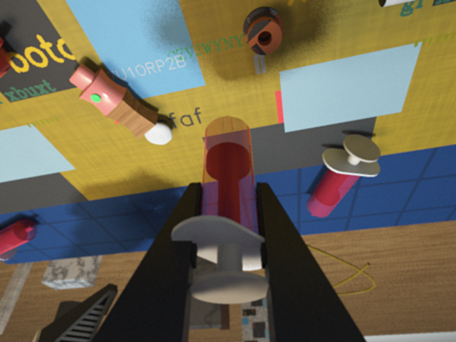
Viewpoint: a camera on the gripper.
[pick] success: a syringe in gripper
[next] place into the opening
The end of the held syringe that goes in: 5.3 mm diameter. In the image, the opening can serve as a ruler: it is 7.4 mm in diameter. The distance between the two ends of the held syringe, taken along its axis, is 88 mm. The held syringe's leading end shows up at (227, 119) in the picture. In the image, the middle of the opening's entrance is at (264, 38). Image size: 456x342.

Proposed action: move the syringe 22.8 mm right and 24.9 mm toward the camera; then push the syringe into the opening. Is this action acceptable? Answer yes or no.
Yes. It's already straight, so go ahead.

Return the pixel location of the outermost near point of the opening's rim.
(264, 31)

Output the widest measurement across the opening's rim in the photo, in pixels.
16 px

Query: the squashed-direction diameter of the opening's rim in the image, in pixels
14 px

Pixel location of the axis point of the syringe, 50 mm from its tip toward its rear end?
(228, 196)

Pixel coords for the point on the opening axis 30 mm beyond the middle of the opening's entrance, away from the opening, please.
(271, 69)

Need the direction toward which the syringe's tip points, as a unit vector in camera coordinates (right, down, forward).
[-0.01, -0.78, 0.63]

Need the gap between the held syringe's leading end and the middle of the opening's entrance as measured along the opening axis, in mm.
28.7 mm

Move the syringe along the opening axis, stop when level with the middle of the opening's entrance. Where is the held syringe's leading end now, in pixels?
(226, 87)

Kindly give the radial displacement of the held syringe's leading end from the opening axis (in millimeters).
33.8 mm
